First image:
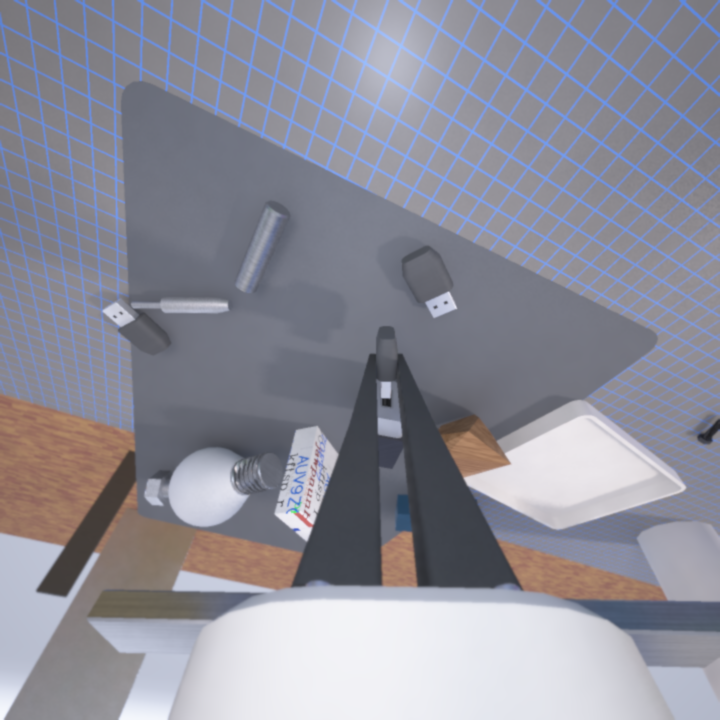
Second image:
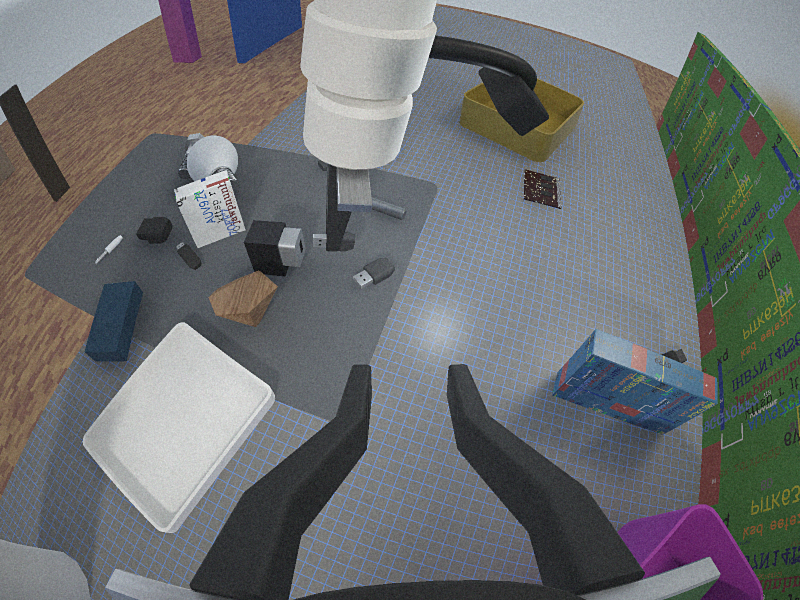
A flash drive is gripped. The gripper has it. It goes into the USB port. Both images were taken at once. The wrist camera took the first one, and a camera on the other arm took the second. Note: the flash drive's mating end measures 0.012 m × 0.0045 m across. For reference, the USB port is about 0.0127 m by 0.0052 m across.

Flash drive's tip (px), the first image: [385, 391]
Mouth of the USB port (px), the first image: [386, 397]
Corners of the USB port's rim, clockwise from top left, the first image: [382, 388], [391, 390], [391, 407], [381, 405]
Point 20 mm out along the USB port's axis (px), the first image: [396, 372]
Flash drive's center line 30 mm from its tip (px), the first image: [386, 339]
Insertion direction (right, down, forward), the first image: [-0.20, 0.72, 0.66]
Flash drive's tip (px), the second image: [313, 240]
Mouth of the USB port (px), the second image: [301, 246]
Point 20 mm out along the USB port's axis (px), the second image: [324, 248]
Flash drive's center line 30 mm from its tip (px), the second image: [349, 241]
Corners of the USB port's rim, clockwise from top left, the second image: [300, 239], [302, 249], [301, 253], [299, 243]
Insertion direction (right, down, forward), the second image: [-0.99, -0.11, 0.02]
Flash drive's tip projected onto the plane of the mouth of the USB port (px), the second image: [301, 239]
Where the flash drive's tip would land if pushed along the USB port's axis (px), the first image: [380, 403]
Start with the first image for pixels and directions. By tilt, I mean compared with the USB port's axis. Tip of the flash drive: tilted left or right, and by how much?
Right by 15.3°
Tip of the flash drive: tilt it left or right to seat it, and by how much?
Left by 15.3°
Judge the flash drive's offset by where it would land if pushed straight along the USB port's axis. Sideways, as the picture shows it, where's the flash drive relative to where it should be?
Too far left
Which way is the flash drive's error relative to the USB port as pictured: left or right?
Left
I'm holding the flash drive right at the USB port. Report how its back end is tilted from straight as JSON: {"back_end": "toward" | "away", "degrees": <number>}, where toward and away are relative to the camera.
{"back_end": "away", "degrees": 6.1}
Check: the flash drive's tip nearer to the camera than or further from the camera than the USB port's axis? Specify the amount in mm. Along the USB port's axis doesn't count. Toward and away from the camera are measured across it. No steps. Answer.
Nearer, 5.7 mm
